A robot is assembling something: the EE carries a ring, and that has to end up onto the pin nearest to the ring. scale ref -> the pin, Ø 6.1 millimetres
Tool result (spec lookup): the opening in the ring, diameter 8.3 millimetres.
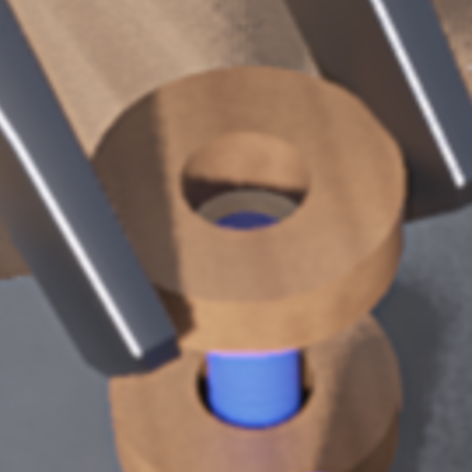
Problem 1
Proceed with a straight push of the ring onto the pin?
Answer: Yes. It's lined up and straight, so push it straight on.

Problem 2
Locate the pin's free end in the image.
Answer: [247, 239]

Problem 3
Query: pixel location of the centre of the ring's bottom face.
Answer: [248, 237]

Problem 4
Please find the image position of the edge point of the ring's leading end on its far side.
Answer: [242, 124]

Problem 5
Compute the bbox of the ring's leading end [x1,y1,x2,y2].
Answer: [93, 125, 403, 357]

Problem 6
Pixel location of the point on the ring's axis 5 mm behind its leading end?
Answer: [245, 184]

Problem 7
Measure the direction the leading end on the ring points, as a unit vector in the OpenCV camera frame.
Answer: [-0.01, 0.54, 0.84]

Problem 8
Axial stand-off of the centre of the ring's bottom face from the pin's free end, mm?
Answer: 0.2 mm

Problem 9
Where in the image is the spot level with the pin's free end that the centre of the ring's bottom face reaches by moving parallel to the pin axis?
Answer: [249, 240]

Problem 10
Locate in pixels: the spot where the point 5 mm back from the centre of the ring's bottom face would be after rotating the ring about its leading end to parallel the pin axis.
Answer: [245, 184]
